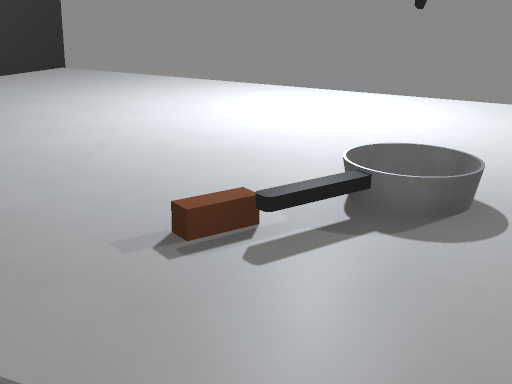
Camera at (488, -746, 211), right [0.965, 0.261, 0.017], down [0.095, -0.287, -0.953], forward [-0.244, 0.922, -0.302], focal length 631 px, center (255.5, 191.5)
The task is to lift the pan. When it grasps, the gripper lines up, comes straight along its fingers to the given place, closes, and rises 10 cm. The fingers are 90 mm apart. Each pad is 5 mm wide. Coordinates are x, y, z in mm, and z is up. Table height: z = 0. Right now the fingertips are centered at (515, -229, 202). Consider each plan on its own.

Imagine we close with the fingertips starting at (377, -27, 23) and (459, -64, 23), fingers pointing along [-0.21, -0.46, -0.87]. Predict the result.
It swings in the fingers, since they grip too far from its center of mass.

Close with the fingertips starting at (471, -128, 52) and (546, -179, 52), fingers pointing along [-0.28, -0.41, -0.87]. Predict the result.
The fingers miss it, and close on air.
